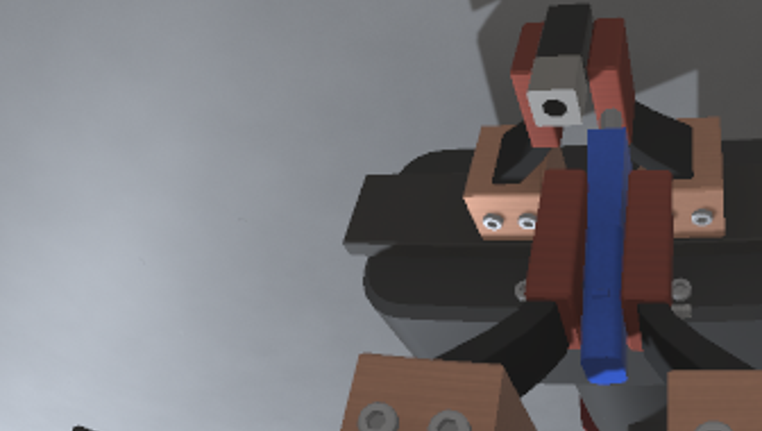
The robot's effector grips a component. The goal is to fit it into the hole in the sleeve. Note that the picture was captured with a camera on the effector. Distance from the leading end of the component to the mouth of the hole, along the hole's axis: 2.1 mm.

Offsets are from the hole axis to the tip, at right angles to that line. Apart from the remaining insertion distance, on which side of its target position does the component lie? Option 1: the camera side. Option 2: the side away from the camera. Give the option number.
1
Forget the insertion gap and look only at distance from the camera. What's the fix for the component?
Move it away from the camera.
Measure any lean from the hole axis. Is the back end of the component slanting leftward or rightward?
It slants rightward.
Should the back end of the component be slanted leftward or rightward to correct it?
It should be slanted leftward.
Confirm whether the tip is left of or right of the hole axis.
Right
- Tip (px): [611, 115]
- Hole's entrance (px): [554, 108]
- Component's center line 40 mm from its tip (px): [604, 348]
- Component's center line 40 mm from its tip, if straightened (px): [588, 347]
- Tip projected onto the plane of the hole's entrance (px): [612, 106]
